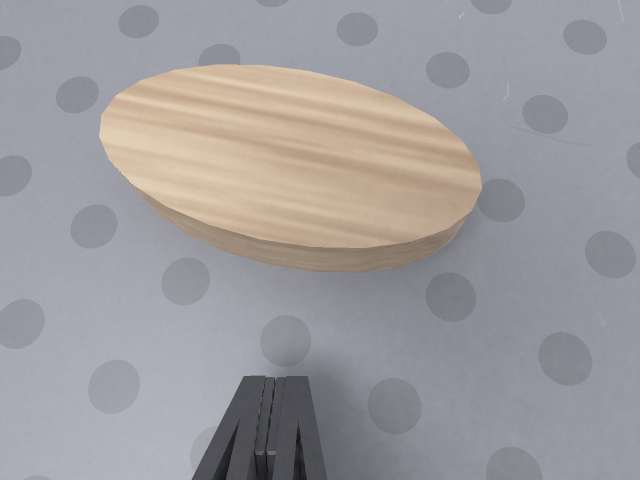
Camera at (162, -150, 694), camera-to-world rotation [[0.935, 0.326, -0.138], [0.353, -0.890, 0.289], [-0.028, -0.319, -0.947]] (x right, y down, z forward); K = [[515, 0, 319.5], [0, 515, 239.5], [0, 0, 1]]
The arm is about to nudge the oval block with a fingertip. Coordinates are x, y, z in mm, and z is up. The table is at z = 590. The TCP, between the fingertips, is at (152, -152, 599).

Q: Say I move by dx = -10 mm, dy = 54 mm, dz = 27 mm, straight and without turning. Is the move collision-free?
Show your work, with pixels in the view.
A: Path of the gripper's tip: (278, 404) to (330, 40)
Height above the table: 9 mm to 37 mm
Nothing is in the way.
Answer: Yes.

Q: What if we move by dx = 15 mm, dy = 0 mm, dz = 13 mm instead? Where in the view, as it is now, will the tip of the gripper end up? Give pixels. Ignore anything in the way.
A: (363, 441)
